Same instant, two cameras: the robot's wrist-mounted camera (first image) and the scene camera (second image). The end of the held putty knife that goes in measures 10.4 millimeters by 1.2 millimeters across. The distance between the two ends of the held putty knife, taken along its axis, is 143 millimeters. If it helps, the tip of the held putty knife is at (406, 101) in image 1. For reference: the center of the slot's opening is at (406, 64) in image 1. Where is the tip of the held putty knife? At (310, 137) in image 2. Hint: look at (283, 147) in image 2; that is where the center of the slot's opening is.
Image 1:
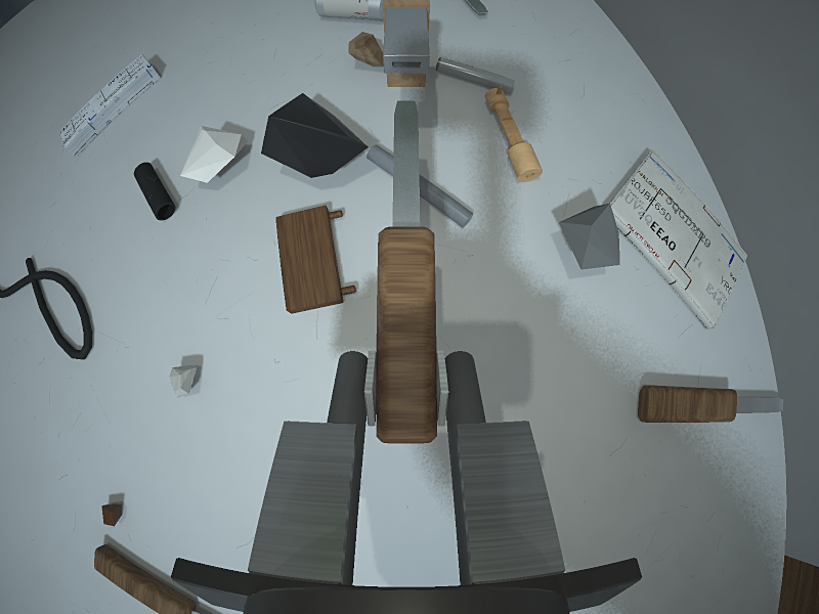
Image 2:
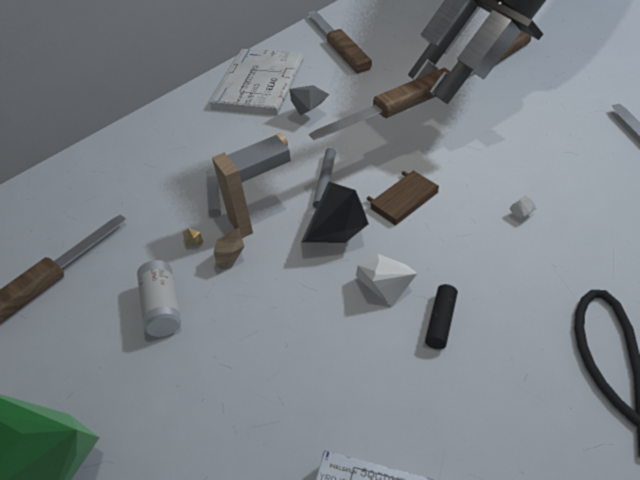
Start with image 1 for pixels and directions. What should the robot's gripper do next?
It's lined up and straight, so guide it straight in.
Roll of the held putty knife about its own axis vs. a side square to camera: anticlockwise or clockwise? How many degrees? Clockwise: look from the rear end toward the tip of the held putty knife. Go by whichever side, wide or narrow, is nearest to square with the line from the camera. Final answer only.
0°
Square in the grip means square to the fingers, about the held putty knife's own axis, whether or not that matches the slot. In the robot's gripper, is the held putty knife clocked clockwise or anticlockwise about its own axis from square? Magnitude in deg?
0°
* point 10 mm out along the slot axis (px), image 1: (406, 78)
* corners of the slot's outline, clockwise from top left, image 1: (392, 61), (420, 61), (420, 68), (392, 68)
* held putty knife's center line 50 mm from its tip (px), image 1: (406, 195)
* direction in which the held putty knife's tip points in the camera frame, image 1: [0.00, -0.98, 0.19]
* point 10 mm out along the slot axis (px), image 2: (294, 143)
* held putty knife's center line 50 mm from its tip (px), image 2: (362, 114)
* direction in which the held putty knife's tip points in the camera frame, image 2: [-0.85, 0.42, -0.31]
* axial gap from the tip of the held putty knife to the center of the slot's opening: 24.5 mm
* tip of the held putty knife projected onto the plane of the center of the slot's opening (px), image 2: (283, 148)
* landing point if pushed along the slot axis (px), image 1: (406, 65)
